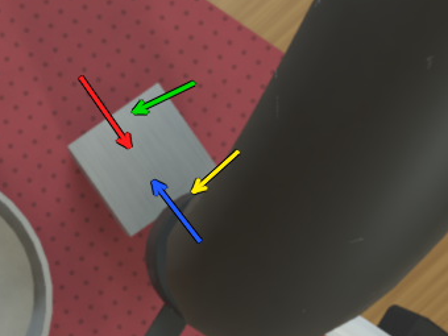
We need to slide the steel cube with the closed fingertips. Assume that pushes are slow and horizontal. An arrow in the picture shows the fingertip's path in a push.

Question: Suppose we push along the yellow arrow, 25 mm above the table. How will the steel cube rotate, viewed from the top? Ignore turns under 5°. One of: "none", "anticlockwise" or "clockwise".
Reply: clockwise
